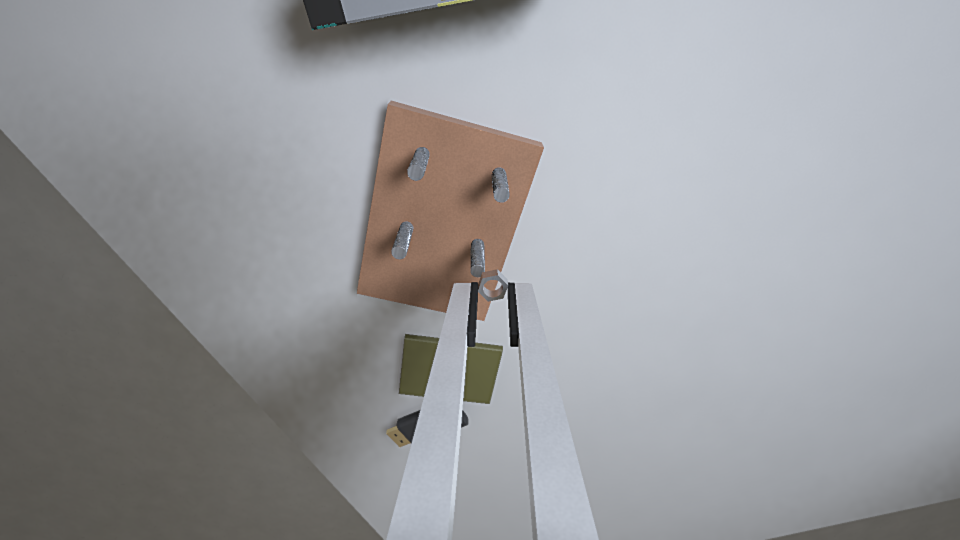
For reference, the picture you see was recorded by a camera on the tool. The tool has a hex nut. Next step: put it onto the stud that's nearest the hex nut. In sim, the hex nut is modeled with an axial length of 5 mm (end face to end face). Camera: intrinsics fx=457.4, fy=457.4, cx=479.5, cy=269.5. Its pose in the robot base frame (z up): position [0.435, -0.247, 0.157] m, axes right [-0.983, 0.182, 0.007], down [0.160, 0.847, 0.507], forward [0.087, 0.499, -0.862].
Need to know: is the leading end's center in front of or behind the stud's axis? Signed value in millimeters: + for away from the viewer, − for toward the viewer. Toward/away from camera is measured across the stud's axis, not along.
-3.8
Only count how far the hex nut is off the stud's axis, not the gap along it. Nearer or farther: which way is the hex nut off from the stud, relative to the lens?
Nearer
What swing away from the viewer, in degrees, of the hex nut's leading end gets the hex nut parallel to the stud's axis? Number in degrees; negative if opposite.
-5.0
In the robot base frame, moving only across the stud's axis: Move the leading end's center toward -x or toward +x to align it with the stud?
+x
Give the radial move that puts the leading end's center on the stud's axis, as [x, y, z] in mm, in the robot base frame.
[6.0, 2.9, 0.0]
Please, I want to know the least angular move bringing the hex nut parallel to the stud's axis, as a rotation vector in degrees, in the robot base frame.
[-5, 1, 0]
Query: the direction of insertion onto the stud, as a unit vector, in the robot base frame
[0.00, 0.00, -1.00]
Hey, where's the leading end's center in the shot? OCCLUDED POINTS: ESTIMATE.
(492, 282)
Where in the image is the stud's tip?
(477, 271)
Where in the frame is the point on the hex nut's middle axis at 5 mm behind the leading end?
(493, 288)
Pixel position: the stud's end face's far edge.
(477, 277)
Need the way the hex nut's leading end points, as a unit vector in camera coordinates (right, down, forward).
[-0.01, -0.43, 0.90]
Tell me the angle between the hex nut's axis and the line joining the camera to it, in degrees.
27.1
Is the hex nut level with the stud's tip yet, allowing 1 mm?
no
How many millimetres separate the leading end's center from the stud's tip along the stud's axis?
14.3 mm
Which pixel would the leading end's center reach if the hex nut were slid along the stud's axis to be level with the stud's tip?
(491, 262)
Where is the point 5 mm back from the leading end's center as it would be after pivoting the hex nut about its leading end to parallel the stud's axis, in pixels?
(492, 289)
